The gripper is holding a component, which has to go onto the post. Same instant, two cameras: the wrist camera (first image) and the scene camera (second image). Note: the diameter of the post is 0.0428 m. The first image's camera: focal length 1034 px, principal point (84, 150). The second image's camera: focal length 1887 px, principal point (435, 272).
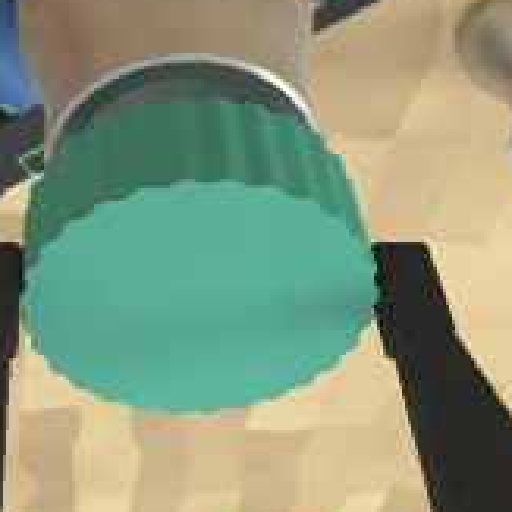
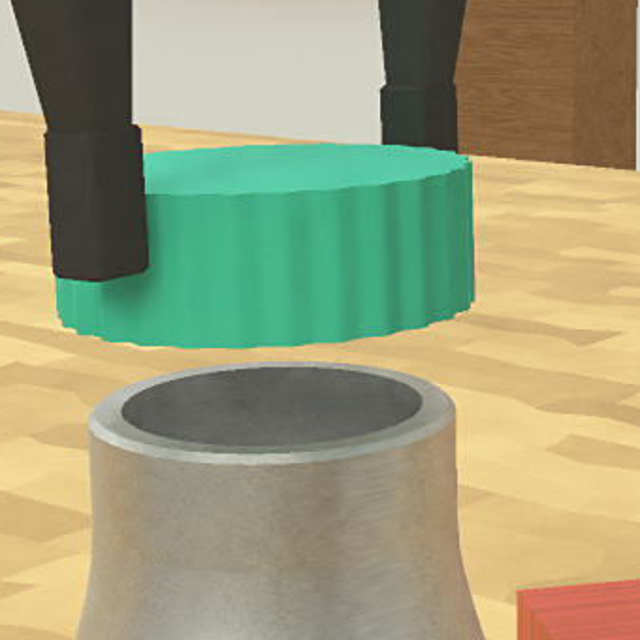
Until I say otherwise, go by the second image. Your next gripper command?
It's lined up and straight, so push it straight on.
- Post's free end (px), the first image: (182, 170)
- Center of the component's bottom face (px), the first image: (188, 225)
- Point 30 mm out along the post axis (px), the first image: (200, 319)
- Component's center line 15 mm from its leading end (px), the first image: (197, 304)
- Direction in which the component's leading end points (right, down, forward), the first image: [0.00, -0.66, 0.75]
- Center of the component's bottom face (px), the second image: (268, 304)
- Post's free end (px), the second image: (273, 403)
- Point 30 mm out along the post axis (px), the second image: (266, 147)
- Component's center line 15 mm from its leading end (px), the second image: (262, 175)
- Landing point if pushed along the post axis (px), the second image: (270, 403)
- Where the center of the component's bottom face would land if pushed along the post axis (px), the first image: (182, 172)

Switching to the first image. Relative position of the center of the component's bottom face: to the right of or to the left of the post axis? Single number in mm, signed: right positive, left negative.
0.0
